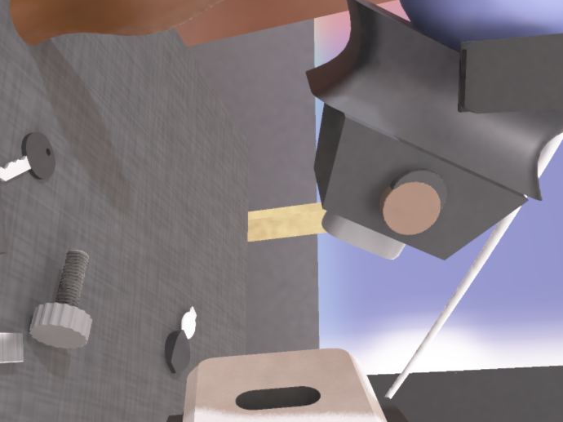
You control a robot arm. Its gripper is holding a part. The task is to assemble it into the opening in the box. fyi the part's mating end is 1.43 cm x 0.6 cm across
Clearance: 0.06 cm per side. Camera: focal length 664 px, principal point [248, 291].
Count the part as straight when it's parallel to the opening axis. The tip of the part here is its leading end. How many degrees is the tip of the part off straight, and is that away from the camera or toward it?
7°, away from the camera

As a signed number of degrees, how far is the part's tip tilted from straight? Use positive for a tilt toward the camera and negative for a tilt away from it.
-7°

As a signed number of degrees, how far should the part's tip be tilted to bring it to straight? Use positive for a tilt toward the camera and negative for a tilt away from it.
+7°

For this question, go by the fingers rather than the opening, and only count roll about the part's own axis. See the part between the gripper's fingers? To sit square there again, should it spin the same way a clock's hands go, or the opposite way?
It should spin the same way as a clock's hands, by 2°.

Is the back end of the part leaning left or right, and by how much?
Right, 28°

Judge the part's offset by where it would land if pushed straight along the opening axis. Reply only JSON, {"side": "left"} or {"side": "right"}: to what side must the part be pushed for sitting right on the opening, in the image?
{"side": "left"}

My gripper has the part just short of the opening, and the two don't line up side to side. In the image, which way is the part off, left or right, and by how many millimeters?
Right, 14.9 mm
